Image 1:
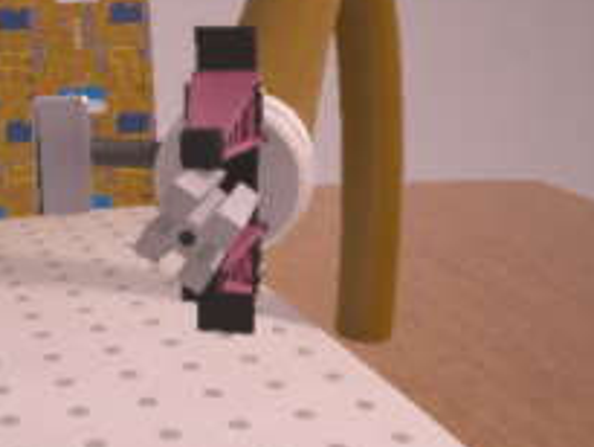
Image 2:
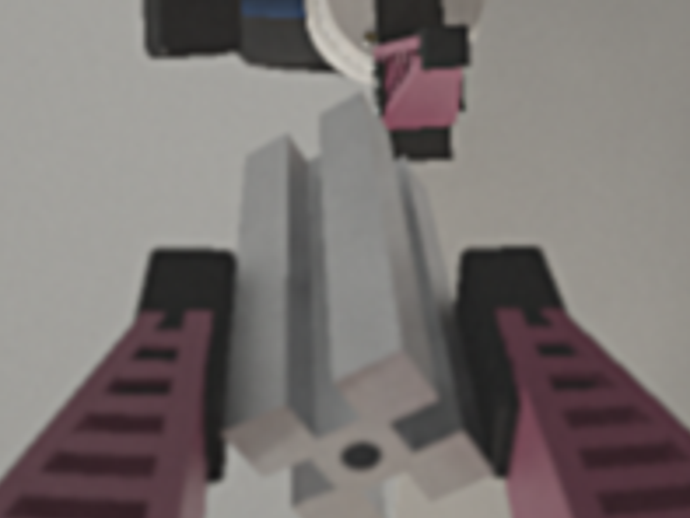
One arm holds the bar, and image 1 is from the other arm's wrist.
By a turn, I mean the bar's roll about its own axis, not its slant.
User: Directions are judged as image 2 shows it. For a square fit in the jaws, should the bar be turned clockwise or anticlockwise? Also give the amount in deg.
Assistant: Clockwise, 32 deg
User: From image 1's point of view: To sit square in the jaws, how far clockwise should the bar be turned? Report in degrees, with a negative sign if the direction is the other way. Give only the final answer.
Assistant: -32
